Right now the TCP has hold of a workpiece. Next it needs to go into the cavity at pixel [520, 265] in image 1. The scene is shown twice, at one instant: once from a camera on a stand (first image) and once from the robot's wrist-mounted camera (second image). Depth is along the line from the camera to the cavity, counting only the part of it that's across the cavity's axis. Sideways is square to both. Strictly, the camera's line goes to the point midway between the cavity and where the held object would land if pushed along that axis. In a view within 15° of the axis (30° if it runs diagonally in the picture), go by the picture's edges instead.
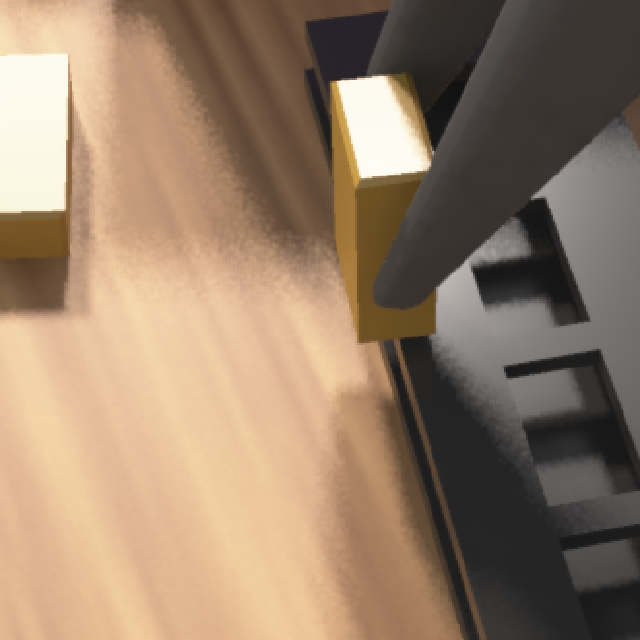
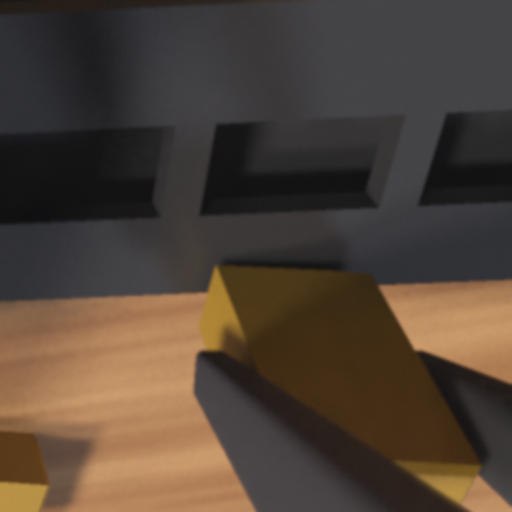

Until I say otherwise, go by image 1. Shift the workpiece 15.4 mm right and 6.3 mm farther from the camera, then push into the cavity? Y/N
No. Tilt the workpiece's tail end 3 degrees right and 4 degrees closer to the camera, pivoting on its tip. Twist it 3 degrees counterclockwise, as seen from its tail end. Then make that move, and slide it straight in.

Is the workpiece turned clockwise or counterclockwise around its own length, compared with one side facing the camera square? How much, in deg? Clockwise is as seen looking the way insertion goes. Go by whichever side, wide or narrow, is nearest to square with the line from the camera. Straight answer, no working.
Counterclockwise, 10 degrees
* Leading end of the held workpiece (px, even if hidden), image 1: [384, 289]
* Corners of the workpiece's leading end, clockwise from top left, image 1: [342, 246], [404, 238], [428, 333], [363, 342]
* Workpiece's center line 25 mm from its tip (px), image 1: [383, 137]
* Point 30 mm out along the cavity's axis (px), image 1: [545, 95]
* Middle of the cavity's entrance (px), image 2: [299, 166]
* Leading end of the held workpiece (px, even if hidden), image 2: [280, 295]
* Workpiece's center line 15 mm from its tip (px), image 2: [327, 398]
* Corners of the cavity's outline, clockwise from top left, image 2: [215, 123], [406, 114], [379, 208], [198, 216]
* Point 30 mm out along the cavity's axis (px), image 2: [454, 376]
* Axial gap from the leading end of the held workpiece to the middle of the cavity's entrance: 0.8 mm
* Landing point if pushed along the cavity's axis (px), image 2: [277, 290]
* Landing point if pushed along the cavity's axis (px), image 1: [384, 293]

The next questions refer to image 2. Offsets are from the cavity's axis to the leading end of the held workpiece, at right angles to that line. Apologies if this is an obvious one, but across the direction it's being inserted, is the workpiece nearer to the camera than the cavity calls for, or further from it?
further

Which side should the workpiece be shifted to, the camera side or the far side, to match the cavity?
The camera side, 14.1 mm.

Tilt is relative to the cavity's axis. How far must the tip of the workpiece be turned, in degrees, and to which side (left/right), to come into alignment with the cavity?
5 degrees, left

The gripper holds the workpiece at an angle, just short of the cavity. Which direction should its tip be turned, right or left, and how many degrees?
Left, 5 degrees
